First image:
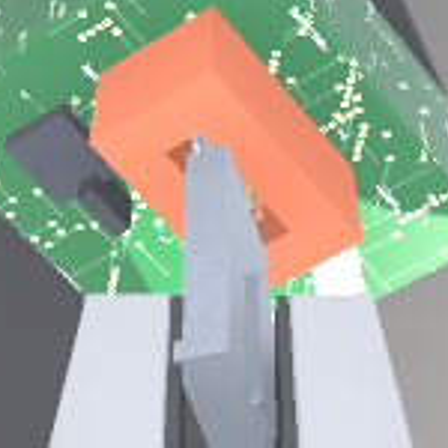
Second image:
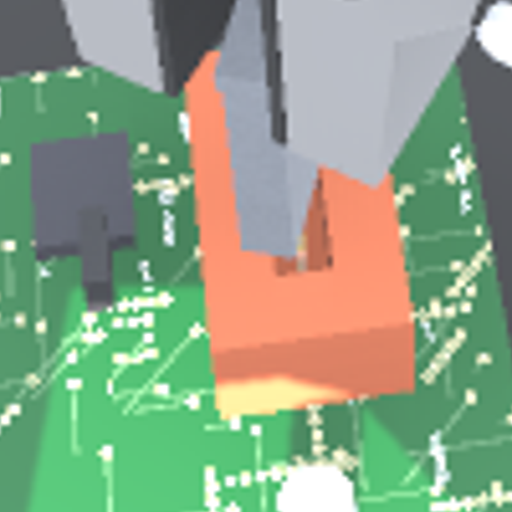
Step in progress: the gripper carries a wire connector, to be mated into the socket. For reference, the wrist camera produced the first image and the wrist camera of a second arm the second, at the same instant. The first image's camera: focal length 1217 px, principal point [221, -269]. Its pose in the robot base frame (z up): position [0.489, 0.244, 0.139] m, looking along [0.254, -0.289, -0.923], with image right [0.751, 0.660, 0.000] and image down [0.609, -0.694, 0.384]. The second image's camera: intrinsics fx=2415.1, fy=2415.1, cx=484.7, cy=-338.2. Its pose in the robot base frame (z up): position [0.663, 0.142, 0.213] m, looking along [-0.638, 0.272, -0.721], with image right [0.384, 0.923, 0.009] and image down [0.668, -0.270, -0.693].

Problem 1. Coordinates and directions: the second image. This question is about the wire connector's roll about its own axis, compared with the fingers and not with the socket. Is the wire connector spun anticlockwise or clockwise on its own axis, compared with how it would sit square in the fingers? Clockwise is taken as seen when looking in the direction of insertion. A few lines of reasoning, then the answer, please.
Across its tip, its midline runs from [266, 164] to [318, 172]
Square in the fingers, that would run from [269, 158] to [315, 178]
So it's rolled about 16° anticlockwise
=> anticlockwise
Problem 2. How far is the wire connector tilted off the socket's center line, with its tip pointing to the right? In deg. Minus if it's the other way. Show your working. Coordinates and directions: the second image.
Tip at [292, 168]
10 mm back along its center line: [286, 101]
If it were straight, that would be at [286, 101]
The difference has a component of 0.0 px to the left
At about 12.31 px/mm, that's 0.0 / 12.31 = 0.0 mm
Its tail end leans asin(0.0 / 10) = 0° that way
=> 0
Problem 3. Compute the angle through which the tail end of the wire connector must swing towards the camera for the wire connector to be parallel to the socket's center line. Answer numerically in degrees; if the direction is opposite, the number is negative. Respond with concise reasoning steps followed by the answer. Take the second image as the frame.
If it were straight, the wire connector would be seen about 32° from end-on
It's seen about 32° from end-on
Its tail end leans 32 - 32 = 0°
=> 0
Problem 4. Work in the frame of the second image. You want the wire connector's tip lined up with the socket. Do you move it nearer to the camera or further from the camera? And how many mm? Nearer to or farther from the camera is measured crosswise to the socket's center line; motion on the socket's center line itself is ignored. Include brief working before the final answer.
The second image: tip at [292, 168], socket at [293, 182]
The first image: tip at [228, 206], socket at [228, 193]
Let g be the gap along the axis, d the offset away from the second image's camera, and s the offset to the right in the second image
s ≈ 0.1 mm
In the second image it looks 1.2 mm out along the axis: 0.53 g + 0.85 d = 1.2
In the first image it looks 1.3 mm out along the axis: 0.69 g - 0.61 d - 0.4 s = 1.3
Solving: g = 2.1 mm, d = 0.1 mm
=> nearer, 0.1 mm
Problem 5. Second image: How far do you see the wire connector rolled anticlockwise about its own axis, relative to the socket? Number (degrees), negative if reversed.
-20
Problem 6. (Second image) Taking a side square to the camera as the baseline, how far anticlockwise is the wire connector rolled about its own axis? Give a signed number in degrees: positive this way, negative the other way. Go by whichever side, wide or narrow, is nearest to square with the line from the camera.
-18
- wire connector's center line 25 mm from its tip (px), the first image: [229, 412]
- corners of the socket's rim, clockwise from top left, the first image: [164, 152], [200, 132], [290, 232], [255, 250]
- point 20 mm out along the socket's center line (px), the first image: [229, 346]
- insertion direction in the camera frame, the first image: [0.00, -0.38, 0.92]
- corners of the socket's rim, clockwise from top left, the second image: [255, 101], [309, 94], [333, 268], [275, 276]
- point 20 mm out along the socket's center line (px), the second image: [281, 47]
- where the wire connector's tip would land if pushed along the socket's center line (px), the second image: [293, 181]
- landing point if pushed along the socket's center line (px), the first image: [228, 192]
